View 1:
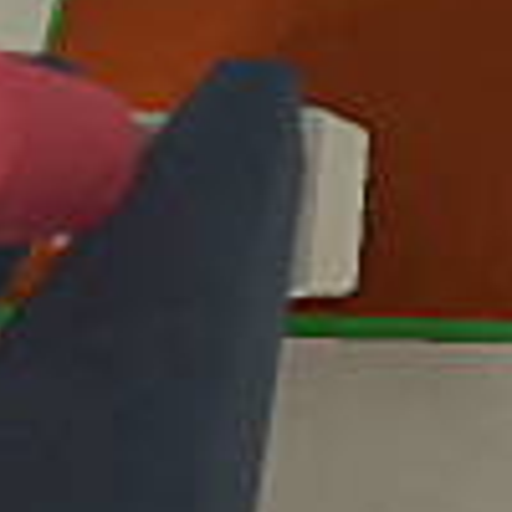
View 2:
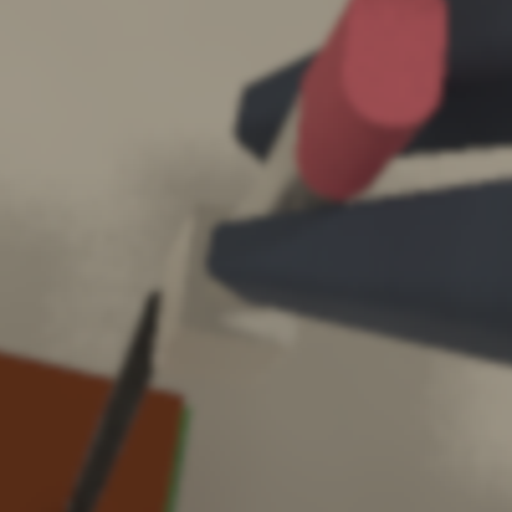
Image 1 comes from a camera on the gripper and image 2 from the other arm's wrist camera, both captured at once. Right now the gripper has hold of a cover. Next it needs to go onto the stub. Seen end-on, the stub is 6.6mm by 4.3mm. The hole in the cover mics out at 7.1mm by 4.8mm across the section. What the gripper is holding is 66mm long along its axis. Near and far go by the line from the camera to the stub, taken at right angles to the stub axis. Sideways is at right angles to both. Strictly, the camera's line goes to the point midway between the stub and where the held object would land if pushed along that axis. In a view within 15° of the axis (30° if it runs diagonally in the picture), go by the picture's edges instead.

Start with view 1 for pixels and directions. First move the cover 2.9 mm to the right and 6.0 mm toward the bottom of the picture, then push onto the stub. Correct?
Not yet. That move goes the wrong way. Tilt the cover's back end 13° to the right, pivoting on its leading end. Twist it 4° clockwise, as seen from its back end. Move the cover 2.9 mm to the right and 6.0 mm toward the top of the picture. Then slide it straight on.
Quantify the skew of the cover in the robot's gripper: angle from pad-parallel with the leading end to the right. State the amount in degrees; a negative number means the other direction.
-4
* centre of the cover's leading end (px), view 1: (271, 212)
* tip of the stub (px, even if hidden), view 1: (317, 143)
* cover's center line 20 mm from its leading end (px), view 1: (196, 198)
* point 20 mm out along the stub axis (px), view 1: (311, 119)
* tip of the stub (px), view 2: (162, 307)
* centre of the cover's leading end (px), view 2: (212, 321)
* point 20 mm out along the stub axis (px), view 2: (200, 213)
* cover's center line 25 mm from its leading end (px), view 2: (264, 243)
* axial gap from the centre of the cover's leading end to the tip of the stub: 3.4 mm
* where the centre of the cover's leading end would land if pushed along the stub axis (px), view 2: (205, 335)
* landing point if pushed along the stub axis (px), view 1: (273, 214)
